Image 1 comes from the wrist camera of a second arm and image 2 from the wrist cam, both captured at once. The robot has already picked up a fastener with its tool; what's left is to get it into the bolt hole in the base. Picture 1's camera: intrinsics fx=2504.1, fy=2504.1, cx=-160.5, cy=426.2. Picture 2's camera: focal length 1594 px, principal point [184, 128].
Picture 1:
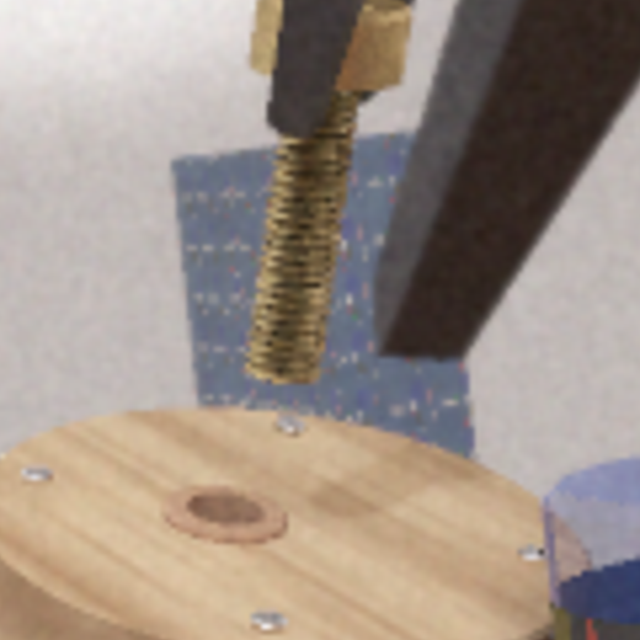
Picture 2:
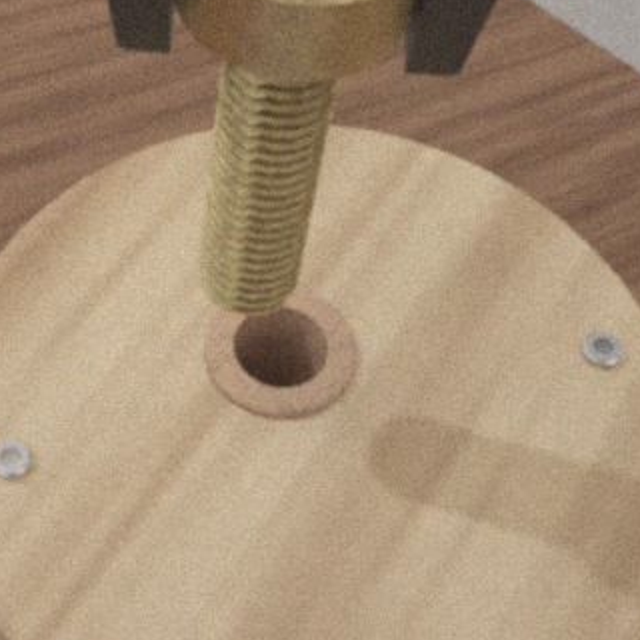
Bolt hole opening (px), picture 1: [226, 509]
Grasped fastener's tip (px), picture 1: [282, 373]
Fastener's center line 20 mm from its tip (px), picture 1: [303, 223]
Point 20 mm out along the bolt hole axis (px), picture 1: [243, 370]
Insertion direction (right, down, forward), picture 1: [-0.06, 0.92, 0.38]
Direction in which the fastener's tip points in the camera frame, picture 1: [-0.07, 0.93, 0.36]
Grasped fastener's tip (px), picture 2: [247, 276]
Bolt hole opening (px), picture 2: [280, 346]
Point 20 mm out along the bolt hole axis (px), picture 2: [295, 240]
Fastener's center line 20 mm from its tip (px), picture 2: [268, 147]
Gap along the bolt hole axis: 23 mm
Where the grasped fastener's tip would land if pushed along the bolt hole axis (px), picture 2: [235, 395]
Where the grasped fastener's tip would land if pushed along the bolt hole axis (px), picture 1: [261, 533]
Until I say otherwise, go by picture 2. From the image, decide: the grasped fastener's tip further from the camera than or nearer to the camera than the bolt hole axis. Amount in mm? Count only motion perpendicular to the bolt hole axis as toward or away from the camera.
Nearer, 7 mm
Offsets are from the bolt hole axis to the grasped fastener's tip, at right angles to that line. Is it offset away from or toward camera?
Toward
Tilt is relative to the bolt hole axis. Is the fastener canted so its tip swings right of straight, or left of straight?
Left
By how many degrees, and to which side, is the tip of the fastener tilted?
2° to the left
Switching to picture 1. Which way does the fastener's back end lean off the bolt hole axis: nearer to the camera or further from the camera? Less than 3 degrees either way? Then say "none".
none
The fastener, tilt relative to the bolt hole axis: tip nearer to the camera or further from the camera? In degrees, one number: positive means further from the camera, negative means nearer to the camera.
-2
